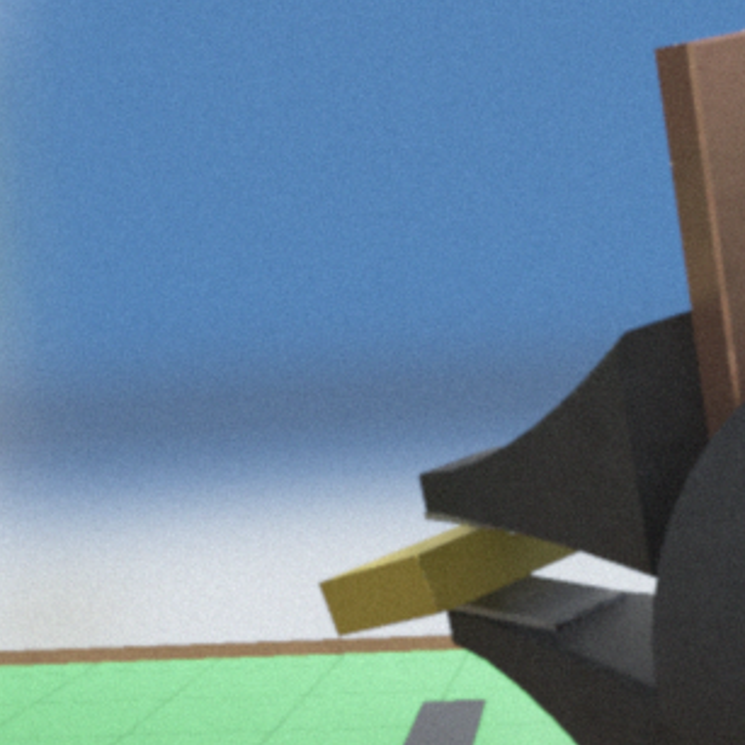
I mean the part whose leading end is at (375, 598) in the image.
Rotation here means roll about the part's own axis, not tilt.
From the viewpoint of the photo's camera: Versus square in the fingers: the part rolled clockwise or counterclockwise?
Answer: Counterclockwise
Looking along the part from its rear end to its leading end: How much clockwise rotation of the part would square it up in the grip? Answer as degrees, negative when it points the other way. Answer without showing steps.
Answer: -14.9
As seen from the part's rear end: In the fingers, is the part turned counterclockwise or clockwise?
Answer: Clockwise
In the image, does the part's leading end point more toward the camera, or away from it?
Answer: Toward
